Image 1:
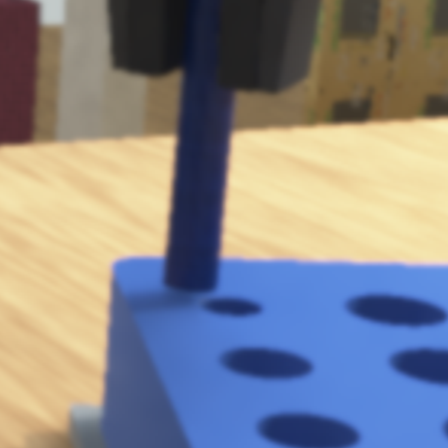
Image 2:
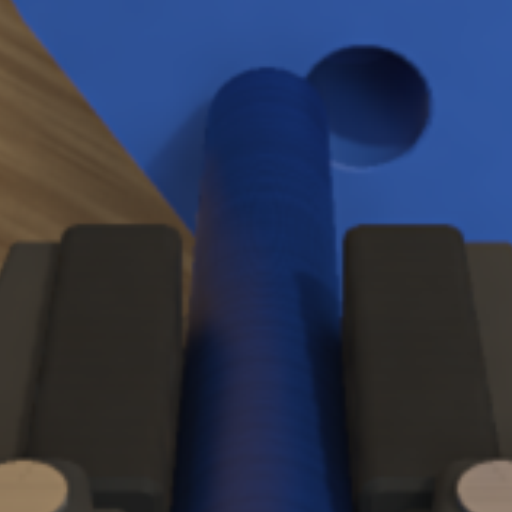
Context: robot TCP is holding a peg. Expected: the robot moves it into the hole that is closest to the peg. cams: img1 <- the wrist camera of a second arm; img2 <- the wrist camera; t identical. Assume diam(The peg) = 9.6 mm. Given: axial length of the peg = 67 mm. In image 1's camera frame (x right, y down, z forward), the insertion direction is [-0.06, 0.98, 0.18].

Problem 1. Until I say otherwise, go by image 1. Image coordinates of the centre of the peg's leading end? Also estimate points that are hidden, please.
(190, 285)

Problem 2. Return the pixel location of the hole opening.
(230, 306)

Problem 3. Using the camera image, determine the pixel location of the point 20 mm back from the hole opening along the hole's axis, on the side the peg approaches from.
(239, 191)

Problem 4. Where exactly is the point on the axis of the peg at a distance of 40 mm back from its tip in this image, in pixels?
(211, 53)

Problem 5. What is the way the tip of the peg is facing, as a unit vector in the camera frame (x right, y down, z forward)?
[-0.08, 0.99, 0.12]

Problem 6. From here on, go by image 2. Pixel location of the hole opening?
(363, 108)

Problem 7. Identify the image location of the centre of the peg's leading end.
(267, 125)

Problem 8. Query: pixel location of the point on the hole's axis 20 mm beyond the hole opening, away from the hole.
(376, 228)

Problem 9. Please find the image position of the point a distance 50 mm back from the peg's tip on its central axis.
(262, 462)

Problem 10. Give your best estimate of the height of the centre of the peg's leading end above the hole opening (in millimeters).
2 mm

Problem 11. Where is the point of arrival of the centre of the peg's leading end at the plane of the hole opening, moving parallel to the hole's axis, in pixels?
(267, 113)

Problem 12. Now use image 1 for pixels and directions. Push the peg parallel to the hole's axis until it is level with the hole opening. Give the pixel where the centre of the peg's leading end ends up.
(189, 297)

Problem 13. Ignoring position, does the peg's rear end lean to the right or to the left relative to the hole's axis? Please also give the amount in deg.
Right, 1°

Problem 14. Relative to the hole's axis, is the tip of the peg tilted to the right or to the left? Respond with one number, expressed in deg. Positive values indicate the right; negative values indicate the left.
-1

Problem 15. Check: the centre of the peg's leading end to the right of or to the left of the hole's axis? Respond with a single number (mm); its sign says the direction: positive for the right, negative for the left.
-7

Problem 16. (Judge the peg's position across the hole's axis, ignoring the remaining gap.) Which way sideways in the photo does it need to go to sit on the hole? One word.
right

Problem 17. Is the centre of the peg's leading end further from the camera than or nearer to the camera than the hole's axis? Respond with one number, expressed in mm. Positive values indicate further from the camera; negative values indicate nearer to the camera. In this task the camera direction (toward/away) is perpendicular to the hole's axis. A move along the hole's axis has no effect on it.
3

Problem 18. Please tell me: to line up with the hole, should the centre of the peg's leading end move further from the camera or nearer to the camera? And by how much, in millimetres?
Nearer, 3 mm

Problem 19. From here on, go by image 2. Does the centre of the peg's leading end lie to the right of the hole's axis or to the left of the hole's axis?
Left
